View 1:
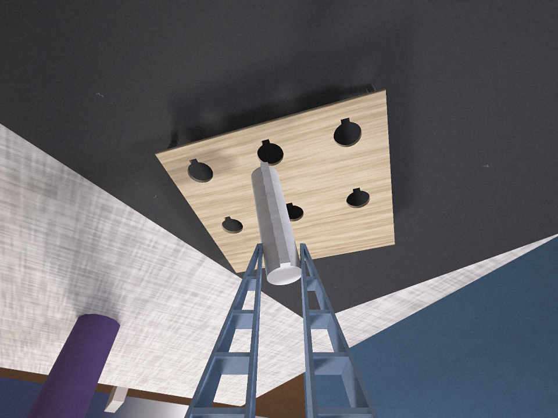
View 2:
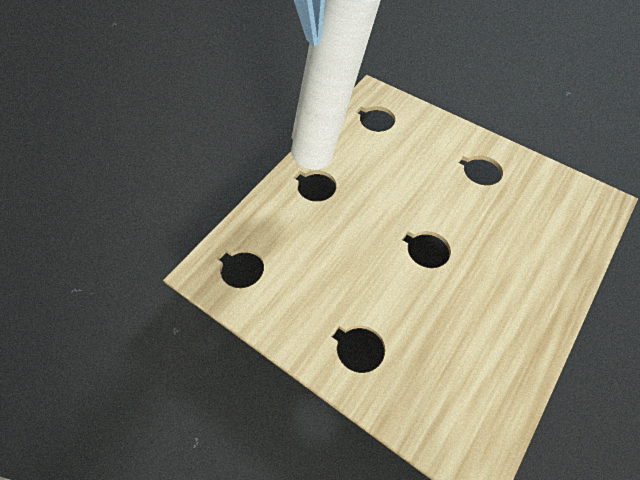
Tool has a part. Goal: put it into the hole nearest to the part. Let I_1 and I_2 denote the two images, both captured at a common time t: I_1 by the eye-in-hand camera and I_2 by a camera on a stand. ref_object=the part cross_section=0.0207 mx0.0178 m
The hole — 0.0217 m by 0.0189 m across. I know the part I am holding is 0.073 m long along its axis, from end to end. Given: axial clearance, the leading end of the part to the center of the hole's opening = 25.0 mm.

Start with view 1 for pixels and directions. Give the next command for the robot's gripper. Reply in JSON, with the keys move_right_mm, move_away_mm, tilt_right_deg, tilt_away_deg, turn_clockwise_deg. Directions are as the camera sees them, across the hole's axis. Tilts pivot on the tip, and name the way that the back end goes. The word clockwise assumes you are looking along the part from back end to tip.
{"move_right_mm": 3.0, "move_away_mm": -0.8, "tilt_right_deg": -10, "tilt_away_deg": -4, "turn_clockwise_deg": -17}
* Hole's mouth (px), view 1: [270, 154]
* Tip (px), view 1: [264, 176]
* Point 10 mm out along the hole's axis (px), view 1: [269, 162]
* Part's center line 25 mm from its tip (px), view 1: [270, 204]
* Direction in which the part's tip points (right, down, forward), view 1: [-0.17, -0.73, 0.66]
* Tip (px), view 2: [311, 153]
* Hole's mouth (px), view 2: [316, 185]
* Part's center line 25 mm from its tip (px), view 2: [323, 108]
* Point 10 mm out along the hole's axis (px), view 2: [316, 172]
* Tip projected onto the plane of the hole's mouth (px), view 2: [312, 189]
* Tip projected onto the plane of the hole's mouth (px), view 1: [266, 155]
